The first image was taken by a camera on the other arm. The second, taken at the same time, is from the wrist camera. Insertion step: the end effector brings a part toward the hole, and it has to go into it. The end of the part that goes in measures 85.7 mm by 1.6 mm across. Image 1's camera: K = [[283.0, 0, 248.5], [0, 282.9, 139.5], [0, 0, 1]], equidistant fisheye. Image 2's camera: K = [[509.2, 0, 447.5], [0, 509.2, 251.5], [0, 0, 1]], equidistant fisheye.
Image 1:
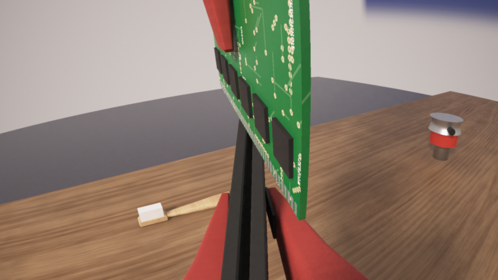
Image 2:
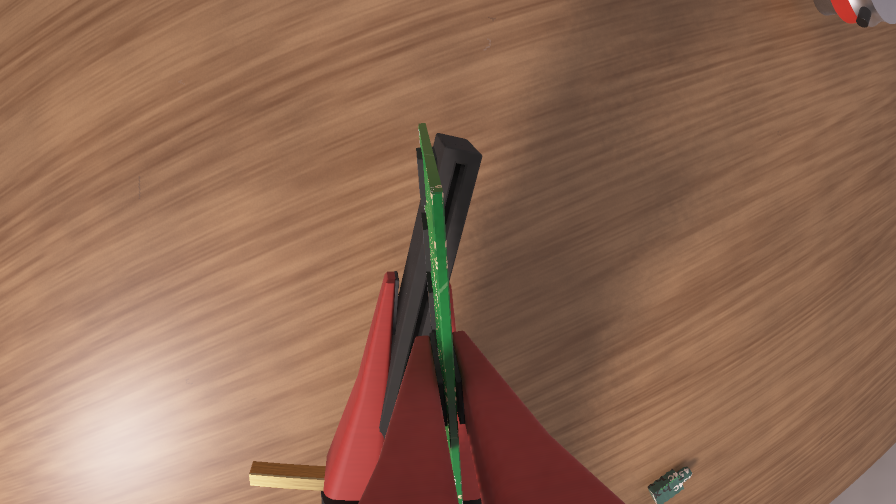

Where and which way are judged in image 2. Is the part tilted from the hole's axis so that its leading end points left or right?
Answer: Right
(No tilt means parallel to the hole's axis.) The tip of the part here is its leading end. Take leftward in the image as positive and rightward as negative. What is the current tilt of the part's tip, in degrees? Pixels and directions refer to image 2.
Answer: -1.9°
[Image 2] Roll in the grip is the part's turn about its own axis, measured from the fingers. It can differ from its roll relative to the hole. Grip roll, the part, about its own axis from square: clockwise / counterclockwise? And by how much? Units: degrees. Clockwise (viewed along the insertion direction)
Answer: Clockwise, 1.0°
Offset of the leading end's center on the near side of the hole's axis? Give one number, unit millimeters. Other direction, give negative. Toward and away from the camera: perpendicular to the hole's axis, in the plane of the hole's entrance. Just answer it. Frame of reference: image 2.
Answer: 10.4
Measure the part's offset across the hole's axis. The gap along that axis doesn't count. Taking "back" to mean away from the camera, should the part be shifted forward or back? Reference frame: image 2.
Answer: back
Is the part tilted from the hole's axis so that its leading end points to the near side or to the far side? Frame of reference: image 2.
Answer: Near side
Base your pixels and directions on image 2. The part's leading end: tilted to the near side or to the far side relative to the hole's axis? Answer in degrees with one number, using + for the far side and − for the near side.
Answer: -3.1
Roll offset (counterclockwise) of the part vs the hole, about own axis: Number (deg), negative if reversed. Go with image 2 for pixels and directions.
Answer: 17.3
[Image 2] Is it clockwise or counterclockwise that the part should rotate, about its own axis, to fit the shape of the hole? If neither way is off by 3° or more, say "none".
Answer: Clockwise
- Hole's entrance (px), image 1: (248, 166)
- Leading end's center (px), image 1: (247, 128)
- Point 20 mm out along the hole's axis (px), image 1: (242, 107)
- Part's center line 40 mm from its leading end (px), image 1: (234, 6)
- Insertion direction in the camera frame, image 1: [0.08, 0.87, 0.49]
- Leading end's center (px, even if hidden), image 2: (434, 294)
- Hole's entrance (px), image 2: (422, 318)
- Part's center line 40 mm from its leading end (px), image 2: (449, 401)
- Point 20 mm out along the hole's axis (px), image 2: (427, 358)
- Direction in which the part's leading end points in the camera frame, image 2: [-0.09, -0.42, 0.90]
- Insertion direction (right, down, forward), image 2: [-0.11, -0.37, 0.92]
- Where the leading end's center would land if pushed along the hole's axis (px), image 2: (432, 281)
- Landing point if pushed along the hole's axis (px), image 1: (249, 148)
